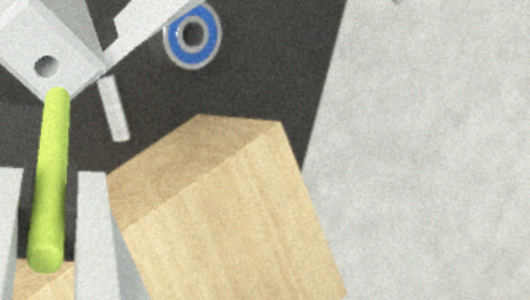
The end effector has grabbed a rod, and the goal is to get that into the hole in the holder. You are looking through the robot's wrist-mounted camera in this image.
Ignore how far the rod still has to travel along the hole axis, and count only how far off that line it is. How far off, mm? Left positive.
-1.1 mm
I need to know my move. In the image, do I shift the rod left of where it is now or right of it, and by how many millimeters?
Left of it, 1.1 mm
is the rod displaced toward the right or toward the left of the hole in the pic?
toward the right
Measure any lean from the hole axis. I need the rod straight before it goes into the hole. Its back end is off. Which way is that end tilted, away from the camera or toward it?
Toward the camera.
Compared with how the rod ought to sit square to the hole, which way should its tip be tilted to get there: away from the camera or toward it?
Toward it
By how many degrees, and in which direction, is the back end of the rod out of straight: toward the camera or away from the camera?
9.3°, toward the camera
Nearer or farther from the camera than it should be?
nearer
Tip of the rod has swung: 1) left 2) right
2
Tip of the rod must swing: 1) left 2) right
1
